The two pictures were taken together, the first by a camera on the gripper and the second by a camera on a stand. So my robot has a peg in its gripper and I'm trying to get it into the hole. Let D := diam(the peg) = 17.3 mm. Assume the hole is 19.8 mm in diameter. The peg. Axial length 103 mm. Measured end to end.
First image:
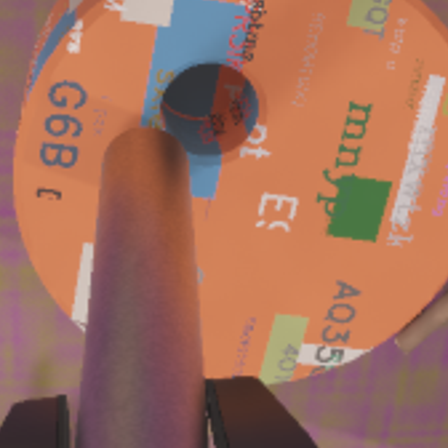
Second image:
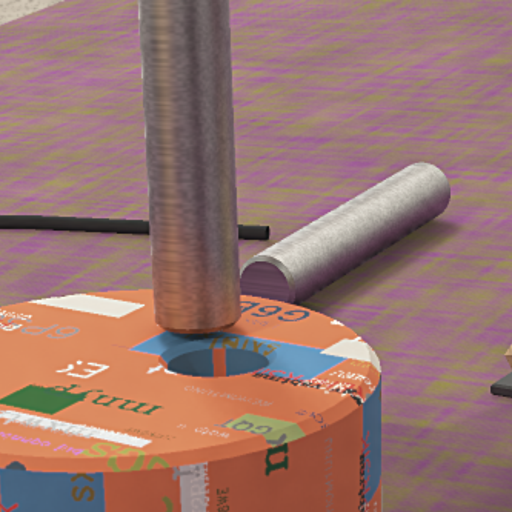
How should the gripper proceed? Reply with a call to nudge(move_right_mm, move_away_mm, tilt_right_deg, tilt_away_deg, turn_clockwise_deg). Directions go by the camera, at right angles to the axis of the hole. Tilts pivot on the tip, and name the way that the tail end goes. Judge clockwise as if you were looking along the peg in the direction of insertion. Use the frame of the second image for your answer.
nudge(3.5, -16.0, 0, -3, 0)
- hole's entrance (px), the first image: (210,112)
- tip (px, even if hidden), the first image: (145,164)
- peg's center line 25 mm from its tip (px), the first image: (144,222)
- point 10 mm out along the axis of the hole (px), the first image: (215,131)
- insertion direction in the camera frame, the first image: [-0.01, -0.41, 0.91]
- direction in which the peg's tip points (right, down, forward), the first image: [0.04, -0.44, 0.90]
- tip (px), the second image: (198,323)
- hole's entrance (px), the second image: (217,357)
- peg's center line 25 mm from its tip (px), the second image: (192,200)
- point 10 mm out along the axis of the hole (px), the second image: (215,307)
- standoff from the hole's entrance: 1.7 mm
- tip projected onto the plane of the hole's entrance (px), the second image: (198,331)
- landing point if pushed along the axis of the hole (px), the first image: (145,161)

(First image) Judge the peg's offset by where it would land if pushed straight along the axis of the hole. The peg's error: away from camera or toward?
Away from the camera.

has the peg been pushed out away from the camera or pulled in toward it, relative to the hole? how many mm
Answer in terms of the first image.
pushed out away from the camera, 7.5 mm

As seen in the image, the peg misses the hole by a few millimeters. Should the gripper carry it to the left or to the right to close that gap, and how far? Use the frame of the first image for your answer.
To the right, 14.6 mm

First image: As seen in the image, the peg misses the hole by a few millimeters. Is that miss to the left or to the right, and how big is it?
To the left, 14.6 mm
